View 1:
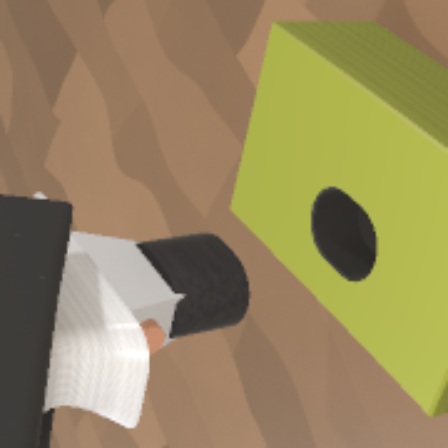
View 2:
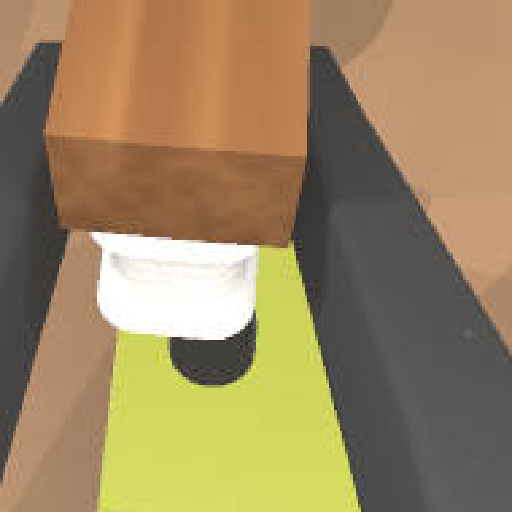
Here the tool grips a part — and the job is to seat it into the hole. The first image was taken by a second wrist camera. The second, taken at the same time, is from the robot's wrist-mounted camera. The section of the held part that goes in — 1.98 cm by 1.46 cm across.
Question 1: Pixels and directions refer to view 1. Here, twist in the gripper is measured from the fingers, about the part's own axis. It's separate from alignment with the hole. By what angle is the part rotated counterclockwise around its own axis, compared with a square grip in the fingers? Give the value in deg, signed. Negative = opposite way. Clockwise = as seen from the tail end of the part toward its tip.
-5
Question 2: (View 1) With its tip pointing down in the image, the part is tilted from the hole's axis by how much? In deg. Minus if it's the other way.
0
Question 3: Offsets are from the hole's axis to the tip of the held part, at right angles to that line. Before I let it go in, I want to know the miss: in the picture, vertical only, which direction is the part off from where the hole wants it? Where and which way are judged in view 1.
Down
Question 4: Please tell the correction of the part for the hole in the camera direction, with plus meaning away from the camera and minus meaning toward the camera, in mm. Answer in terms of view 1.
-3 mm
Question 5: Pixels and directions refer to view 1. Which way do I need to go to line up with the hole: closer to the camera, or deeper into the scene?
Closer to the camera.
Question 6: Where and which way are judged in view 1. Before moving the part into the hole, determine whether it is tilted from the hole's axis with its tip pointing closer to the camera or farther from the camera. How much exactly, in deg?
0°
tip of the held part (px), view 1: [221, 278]
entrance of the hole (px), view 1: [342, 234]
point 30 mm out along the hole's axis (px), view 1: [214, 254]
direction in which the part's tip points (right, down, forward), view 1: [0.87, -0.17, 0.47]
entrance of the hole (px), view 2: [213, 334]
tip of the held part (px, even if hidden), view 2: [186, 270]
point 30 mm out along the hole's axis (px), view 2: [218, 262]
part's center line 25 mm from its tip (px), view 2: [187, 193]
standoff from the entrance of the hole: 2.8 cm
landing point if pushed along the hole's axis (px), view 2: [184, 335]
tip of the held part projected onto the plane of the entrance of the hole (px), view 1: [337, 257]
